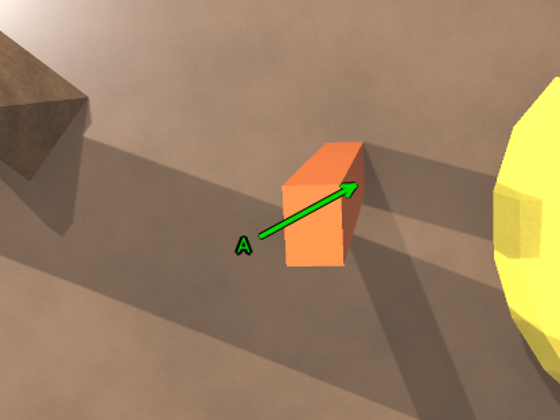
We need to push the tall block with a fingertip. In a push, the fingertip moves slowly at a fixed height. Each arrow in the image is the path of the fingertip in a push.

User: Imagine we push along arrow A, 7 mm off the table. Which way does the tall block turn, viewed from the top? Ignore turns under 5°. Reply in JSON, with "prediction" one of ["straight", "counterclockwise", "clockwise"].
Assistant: {"prediction": "counterclockwise"}
